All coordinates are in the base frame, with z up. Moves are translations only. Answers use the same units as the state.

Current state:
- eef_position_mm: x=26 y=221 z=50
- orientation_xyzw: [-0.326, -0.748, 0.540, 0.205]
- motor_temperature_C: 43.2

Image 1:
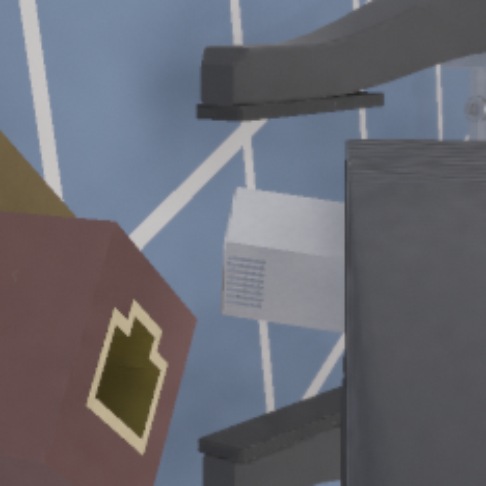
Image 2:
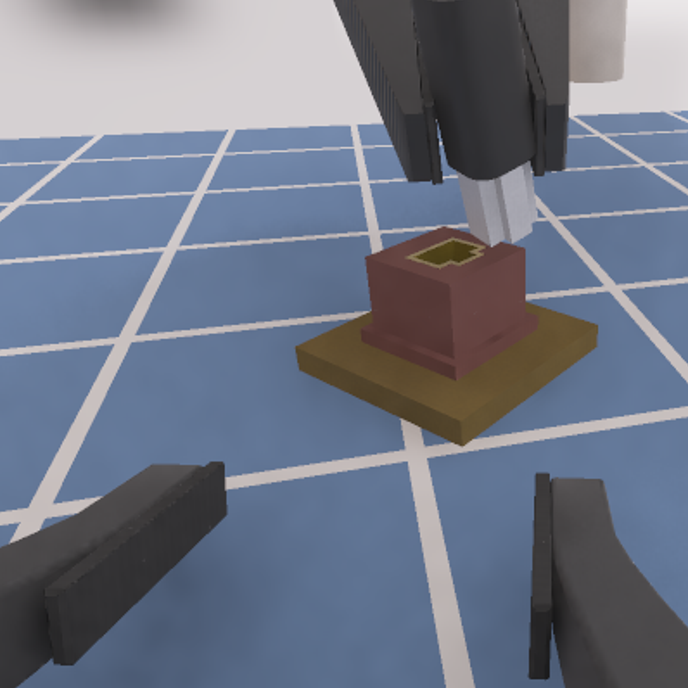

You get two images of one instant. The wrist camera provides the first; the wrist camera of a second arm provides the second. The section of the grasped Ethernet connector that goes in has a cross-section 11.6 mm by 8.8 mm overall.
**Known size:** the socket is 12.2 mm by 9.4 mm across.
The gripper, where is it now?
x=26 y=221 z=50
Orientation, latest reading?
[-0.326, -0.748, 0.540, 0.205]
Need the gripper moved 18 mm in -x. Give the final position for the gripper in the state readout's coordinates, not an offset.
x=8 y=221 z=50
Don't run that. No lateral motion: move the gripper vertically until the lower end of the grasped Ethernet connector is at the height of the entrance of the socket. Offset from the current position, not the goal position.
x=0 y=0 z=-8
